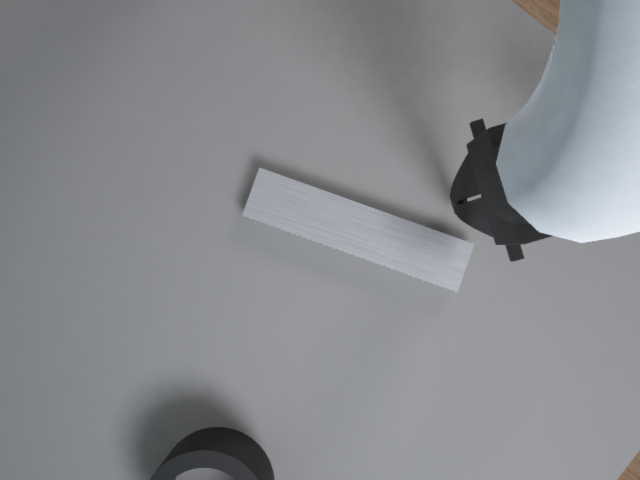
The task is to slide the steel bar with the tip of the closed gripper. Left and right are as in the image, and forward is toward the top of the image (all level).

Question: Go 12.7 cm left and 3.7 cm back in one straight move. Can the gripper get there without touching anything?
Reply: No
